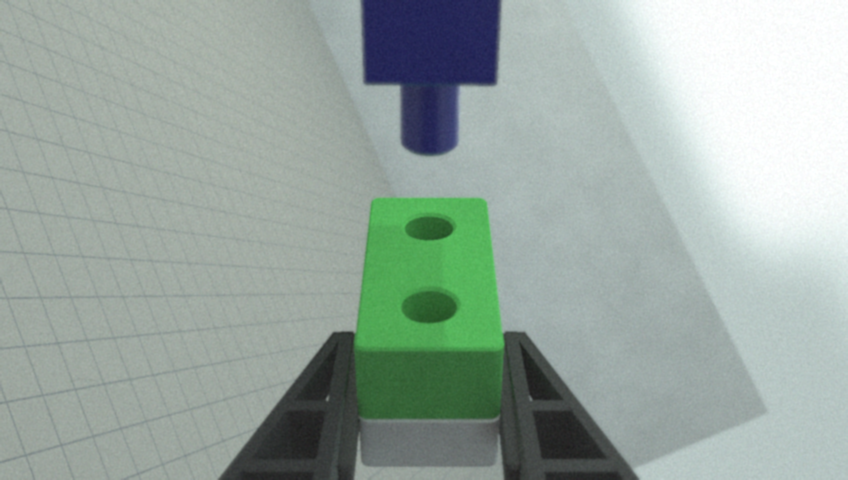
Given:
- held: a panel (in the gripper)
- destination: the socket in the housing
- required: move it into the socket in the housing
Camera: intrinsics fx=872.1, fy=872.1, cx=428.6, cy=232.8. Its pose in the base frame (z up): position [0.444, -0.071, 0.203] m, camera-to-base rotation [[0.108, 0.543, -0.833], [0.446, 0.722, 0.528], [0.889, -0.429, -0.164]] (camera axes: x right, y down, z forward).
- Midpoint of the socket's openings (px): [429, 262]
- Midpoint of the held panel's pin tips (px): [429, 111]
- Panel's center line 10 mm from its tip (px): [430, 46]
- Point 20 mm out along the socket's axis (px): [429, 152]
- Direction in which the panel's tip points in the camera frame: [-0.01, 0.86, 0.52]
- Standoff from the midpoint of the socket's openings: 2.67 cm
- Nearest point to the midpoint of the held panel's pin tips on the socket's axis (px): [429, 111]
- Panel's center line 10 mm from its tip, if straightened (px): [429, 46]
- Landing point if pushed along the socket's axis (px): [429, 262]
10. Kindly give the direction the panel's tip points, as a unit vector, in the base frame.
[0.03, 0.89, -0.46]
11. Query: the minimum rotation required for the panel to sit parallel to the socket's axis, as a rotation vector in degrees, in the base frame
[0, 0, 0]
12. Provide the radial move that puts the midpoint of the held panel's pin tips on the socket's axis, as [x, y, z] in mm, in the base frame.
[0.0, 0.0, -0.1]
